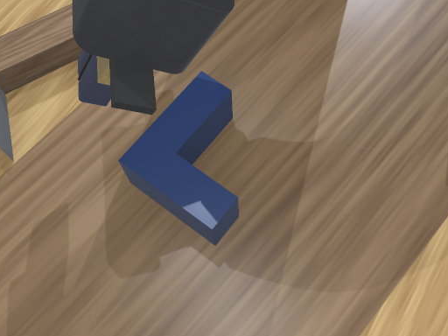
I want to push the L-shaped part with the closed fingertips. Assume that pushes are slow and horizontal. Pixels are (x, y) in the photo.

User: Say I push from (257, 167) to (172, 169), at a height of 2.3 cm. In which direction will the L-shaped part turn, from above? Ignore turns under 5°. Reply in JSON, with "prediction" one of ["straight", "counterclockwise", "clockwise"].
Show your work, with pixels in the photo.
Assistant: In the photo, it goes mostly left.
The center of mass is at (185, 160). Projected to the push's height, it's at (184, 155).
The push's line passes below the center of mass.
Pushing left, below the center of mass, turns it clockwise.
Answer: {"prediction": "clockwise"}
